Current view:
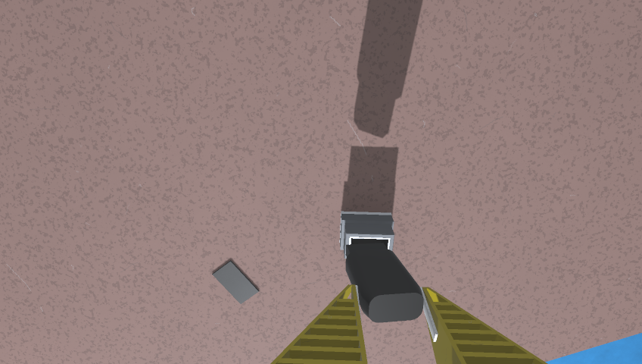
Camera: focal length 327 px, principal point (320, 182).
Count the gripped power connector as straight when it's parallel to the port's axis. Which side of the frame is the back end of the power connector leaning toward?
Right

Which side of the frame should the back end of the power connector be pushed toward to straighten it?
Left

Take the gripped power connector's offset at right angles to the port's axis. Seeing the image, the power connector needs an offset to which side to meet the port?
The right

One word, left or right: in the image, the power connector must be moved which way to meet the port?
right

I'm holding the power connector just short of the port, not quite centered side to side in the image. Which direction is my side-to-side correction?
Rightward.

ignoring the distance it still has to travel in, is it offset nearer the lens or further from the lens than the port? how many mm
nearer the lens, 4 mm

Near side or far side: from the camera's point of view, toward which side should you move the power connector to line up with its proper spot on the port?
Far side

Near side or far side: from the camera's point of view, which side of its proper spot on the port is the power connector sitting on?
Near side

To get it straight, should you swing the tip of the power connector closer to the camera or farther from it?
closer
